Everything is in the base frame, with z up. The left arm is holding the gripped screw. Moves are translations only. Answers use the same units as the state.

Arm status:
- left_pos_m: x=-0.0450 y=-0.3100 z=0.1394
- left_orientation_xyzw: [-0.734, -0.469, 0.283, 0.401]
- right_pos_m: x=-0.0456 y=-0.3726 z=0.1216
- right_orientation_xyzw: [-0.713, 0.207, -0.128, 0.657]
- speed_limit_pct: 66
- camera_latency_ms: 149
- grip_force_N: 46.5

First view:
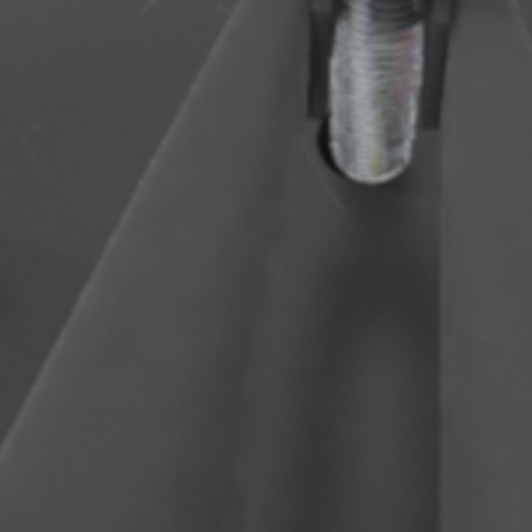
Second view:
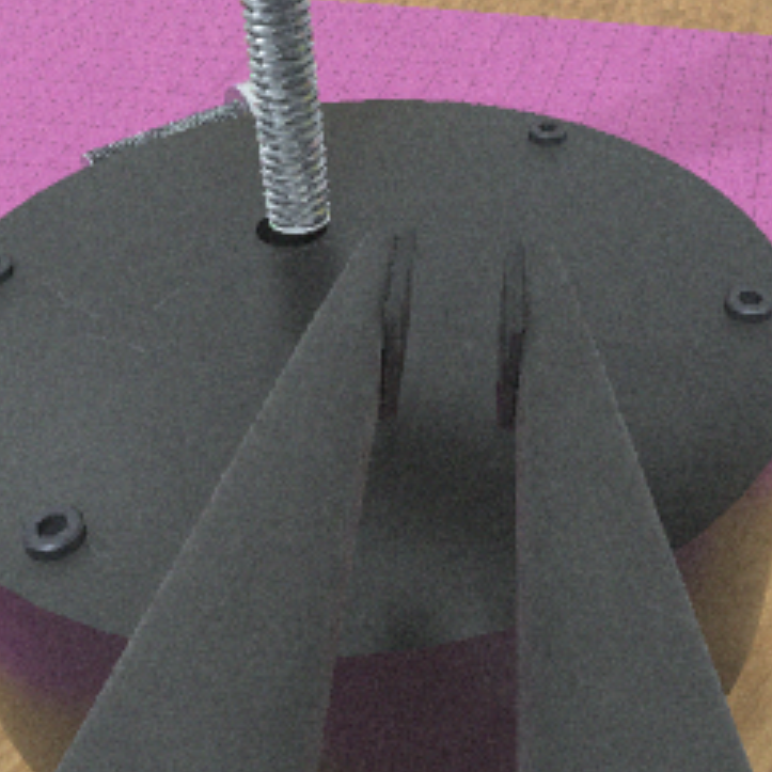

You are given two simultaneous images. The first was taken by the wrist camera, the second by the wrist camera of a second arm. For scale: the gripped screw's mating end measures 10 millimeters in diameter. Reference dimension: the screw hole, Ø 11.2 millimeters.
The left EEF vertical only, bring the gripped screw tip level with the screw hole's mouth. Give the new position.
x=-0.0450 y=-0.3100 z=0.1391
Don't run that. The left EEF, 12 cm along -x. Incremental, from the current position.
x=-0.1200 y=0.0000 z=0.0000
